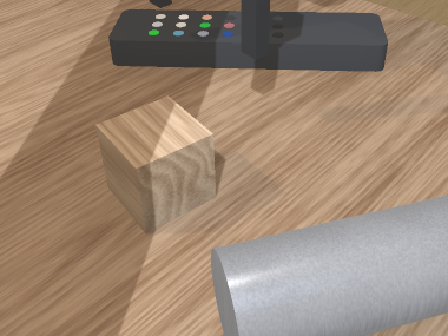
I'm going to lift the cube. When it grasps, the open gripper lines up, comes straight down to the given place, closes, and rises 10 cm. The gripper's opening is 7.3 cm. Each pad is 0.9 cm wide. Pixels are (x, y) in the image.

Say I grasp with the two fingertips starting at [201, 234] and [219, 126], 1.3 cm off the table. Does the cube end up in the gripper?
No.
